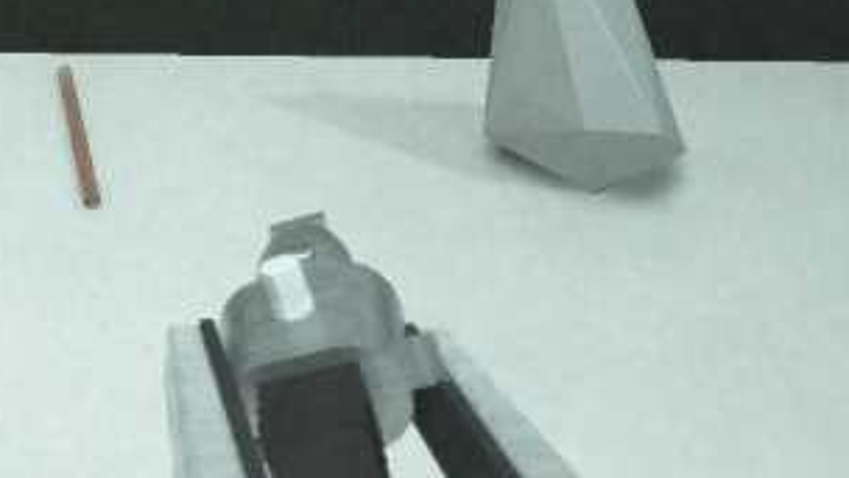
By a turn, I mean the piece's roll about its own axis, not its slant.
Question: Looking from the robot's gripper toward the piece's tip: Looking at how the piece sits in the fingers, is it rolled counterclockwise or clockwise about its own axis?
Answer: counterclockwise
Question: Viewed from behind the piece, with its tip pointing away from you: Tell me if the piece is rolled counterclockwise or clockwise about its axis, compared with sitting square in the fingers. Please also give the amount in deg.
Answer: 22.6° counterclockwise
